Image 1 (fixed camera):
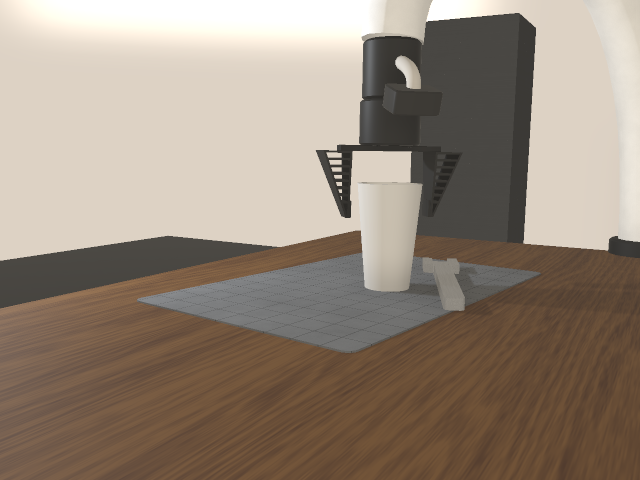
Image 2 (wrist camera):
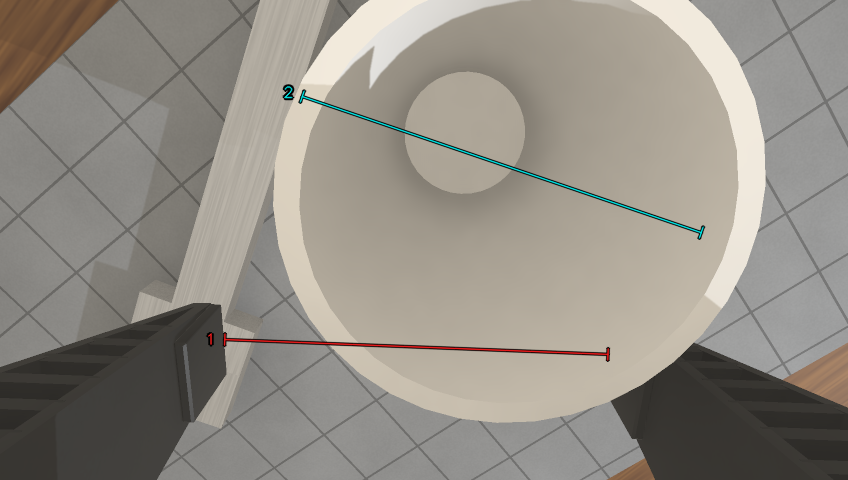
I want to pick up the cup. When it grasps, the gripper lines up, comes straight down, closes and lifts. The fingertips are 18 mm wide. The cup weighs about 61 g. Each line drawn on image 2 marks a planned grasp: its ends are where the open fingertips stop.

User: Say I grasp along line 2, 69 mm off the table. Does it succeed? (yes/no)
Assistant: yes
